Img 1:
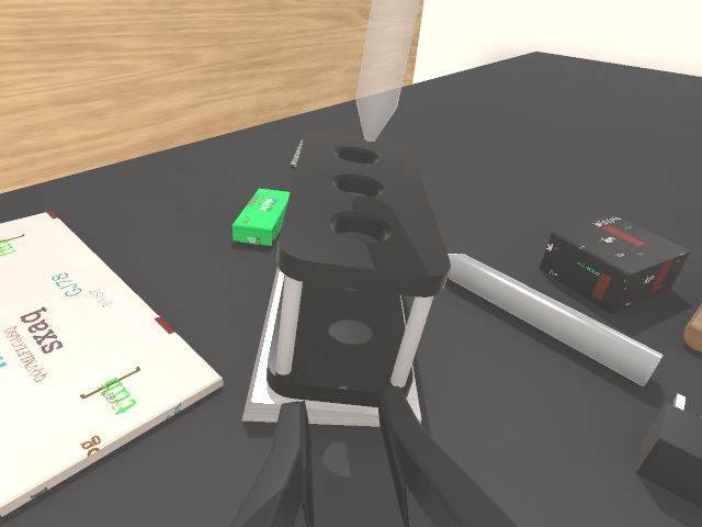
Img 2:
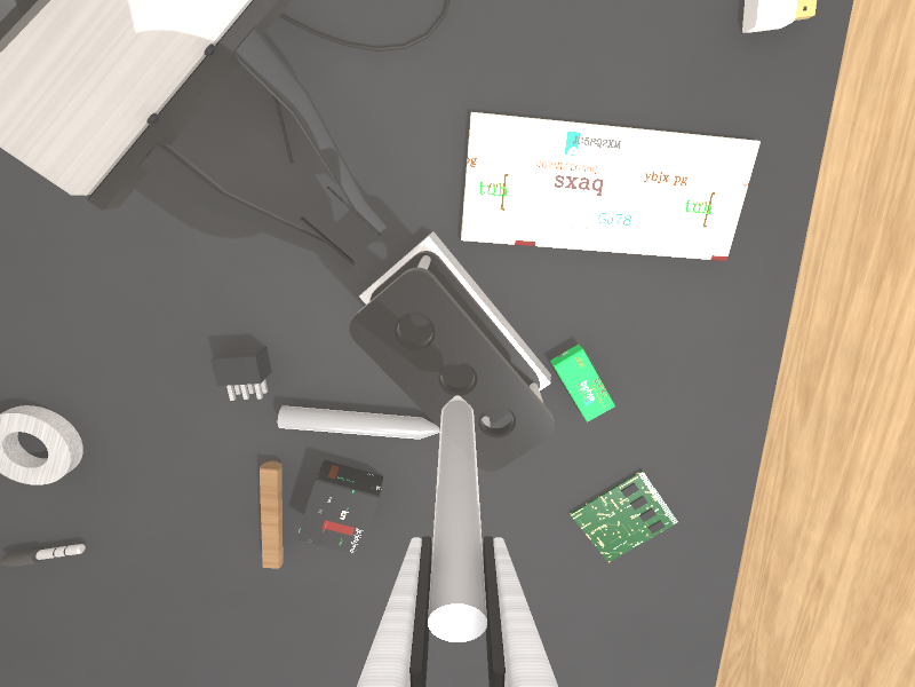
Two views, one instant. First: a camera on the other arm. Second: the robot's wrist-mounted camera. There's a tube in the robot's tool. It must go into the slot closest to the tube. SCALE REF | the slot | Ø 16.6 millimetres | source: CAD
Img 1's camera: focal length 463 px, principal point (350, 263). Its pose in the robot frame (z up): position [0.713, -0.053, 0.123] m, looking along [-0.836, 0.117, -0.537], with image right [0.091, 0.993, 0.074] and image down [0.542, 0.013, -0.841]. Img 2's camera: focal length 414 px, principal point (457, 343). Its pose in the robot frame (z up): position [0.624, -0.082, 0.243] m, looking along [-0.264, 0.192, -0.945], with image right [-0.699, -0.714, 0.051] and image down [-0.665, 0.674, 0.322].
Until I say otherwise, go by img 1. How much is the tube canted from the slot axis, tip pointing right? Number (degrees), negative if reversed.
0
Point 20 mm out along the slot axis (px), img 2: (457, 399)
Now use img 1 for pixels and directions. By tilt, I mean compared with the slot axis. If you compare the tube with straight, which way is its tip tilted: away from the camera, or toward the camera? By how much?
Toward the camera, 2 degrees
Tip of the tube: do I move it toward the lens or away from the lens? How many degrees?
Away from the lens, 2°
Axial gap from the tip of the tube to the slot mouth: 16.0 mm
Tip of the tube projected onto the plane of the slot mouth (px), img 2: (458, 382)
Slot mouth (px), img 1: (358, 184)
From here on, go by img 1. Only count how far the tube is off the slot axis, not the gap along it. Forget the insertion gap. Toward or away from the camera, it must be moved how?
Toward the camera
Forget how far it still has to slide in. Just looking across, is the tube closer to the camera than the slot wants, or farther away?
farther away
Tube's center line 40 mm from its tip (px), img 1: (394, 8)
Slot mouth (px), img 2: (457, 378)
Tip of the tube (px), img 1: (369, 140)
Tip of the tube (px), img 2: (457, 398)
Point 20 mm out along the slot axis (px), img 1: (368, 129)
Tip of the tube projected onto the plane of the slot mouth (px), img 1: (361, 183)
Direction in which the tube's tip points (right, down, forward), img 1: [-0.16, 0.85, 0.50]
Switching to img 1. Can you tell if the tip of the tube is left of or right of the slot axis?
Right
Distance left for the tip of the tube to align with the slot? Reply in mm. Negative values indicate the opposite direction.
1.0
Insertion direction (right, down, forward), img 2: [0.02, -0.38, 0.93]
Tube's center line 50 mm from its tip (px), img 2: (457, 475)
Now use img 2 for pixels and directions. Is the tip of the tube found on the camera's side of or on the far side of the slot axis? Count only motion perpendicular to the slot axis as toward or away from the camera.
Far side
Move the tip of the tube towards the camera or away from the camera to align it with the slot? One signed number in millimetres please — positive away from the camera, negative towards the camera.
-1.9
